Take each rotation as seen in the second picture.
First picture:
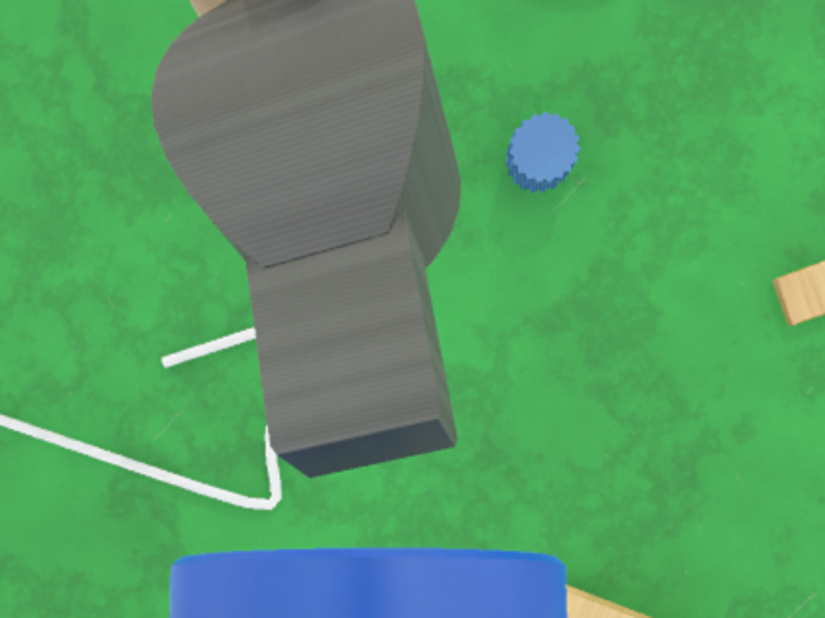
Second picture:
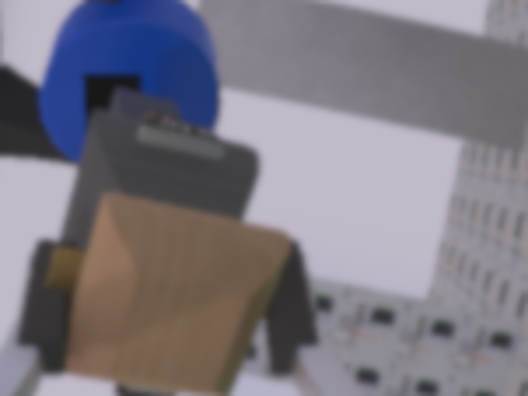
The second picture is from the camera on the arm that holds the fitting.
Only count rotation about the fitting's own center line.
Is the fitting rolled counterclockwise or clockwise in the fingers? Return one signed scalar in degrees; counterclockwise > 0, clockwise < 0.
-16
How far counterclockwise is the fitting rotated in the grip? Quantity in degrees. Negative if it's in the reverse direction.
-16
